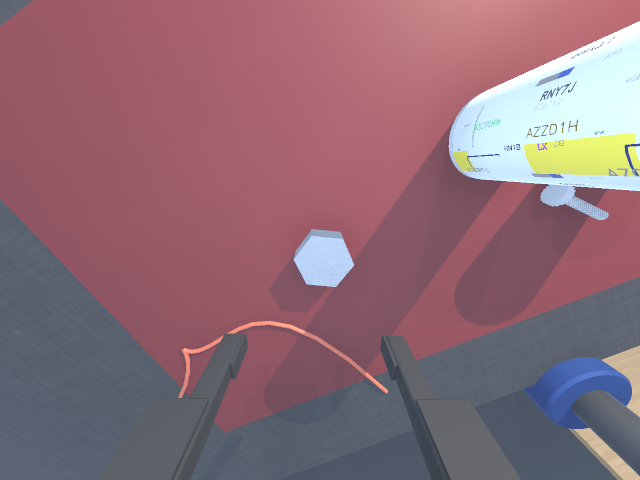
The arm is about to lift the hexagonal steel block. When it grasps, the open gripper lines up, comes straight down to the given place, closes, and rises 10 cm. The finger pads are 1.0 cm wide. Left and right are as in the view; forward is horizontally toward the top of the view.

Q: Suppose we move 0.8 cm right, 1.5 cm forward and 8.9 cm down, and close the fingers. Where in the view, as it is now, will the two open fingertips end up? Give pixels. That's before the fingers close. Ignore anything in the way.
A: (284, 252) and (363, 253)

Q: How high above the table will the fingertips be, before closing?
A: 0.7 cm

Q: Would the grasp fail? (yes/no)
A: no
